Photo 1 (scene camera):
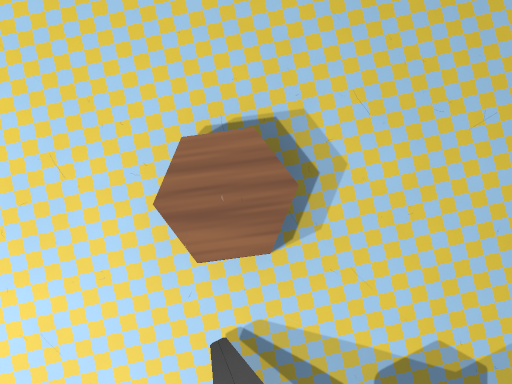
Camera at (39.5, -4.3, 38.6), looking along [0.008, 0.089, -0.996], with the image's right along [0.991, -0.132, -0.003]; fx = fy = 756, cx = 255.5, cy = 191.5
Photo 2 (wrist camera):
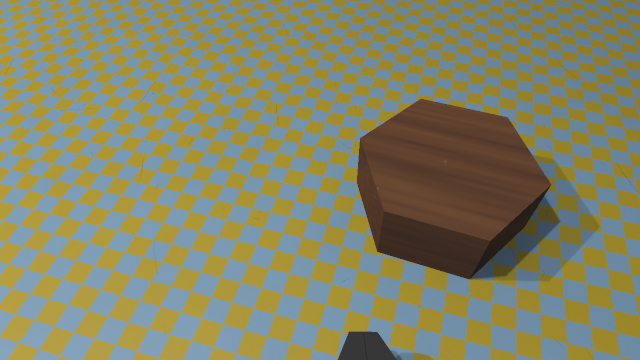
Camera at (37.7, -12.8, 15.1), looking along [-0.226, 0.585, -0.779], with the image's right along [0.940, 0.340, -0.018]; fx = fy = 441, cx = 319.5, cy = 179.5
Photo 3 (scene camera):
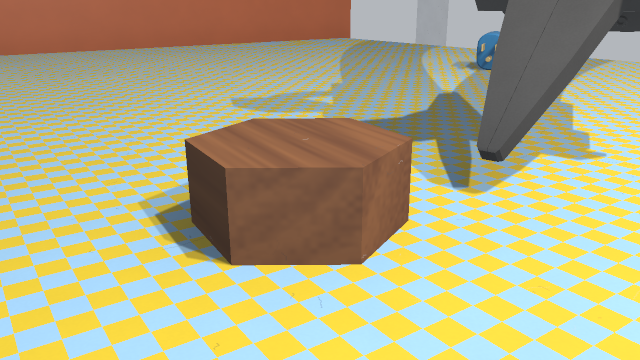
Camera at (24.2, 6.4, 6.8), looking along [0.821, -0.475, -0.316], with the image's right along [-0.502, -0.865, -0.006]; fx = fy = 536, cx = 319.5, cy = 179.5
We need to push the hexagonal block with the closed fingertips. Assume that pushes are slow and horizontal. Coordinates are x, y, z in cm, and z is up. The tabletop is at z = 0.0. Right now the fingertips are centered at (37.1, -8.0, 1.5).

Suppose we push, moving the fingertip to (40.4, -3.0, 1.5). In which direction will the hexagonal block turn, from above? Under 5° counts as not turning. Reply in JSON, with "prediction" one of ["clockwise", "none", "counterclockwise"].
{"prediction": "counterclockwise"}

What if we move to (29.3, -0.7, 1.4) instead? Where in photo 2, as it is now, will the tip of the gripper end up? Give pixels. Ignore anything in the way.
(239, 126)

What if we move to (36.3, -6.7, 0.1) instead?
(348, 309)
